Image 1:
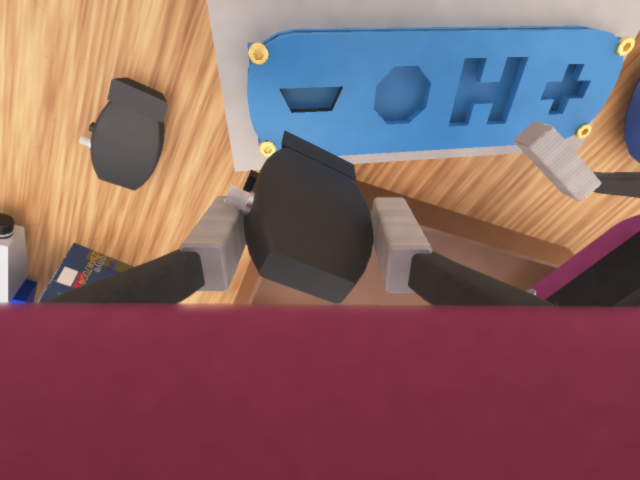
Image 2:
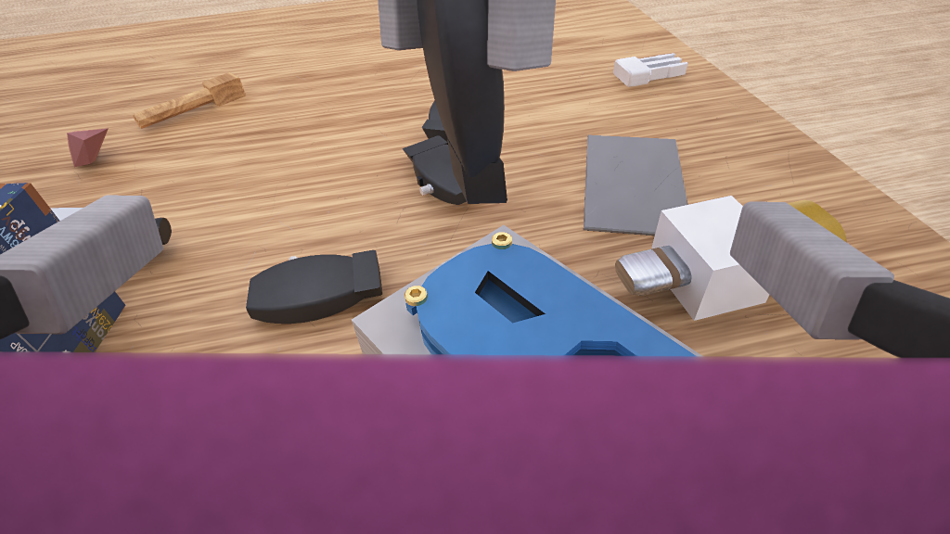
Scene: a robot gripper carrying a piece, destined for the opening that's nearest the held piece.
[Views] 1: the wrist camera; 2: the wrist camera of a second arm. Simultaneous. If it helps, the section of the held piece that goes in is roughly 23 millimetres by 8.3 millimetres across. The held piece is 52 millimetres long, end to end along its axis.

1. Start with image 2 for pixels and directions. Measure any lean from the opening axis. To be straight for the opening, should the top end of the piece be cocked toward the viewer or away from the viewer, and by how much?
Toward the viewer, 8°
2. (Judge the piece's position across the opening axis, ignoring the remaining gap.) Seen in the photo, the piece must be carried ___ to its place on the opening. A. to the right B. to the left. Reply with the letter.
A
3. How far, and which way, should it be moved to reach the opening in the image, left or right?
6 mm right
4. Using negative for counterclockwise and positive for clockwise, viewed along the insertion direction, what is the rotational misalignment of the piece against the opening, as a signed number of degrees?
+27°
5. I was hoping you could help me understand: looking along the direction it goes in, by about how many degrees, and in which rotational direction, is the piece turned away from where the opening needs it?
27° clockwise
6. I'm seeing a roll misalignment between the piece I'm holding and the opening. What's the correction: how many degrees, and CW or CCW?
27° CCW
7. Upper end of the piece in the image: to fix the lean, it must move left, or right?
right
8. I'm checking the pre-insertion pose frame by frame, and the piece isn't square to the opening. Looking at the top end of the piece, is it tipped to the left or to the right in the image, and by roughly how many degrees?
To the left, about 5°
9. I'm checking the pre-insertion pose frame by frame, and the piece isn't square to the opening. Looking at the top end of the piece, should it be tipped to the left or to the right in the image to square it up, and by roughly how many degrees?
To the right, about 5°
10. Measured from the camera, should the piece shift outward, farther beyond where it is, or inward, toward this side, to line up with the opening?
Inward
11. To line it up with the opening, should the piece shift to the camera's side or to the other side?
the camera's side
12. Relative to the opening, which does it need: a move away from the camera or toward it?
toward
